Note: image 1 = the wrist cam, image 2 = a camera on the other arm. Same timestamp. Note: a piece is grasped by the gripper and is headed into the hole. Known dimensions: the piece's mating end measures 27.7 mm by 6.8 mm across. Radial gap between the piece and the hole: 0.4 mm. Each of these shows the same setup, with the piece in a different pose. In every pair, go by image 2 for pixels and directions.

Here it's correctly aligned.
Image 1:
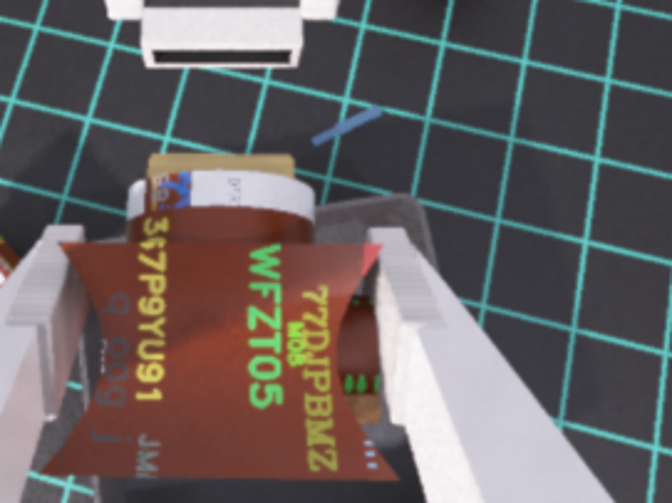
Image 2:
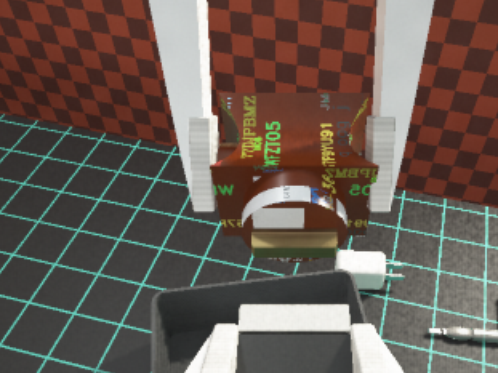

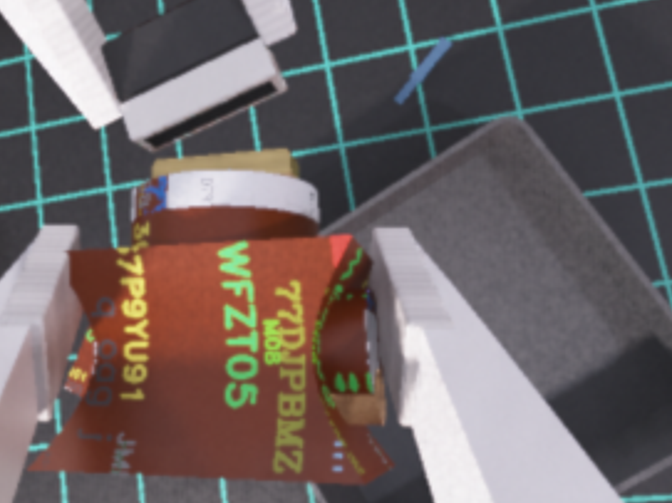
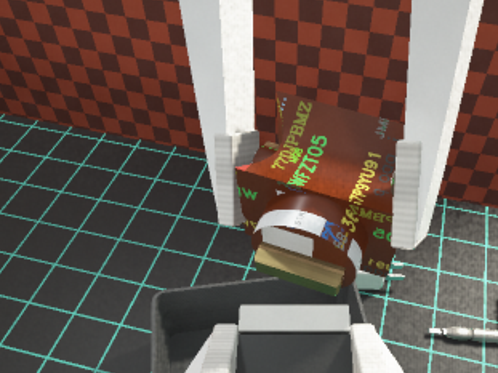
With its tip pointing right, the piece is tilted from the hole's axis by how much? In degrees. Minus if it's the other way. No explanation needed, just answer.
-20

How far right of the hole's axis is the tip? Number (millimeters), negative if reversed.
0.2

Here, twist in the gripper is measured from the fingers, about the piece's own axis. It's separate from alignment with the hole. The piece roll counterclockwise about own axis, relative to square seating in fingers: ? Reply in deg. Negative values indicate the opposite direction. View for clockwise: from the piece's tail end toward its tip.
18

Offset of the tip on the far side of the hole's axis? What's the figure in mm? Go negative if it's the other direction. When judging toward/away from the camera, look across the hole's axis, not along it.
-2.4
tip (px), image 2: (294, 278)
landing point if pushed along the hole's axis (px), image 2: (294, 309)
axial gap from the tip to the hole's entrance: 10.5 mm
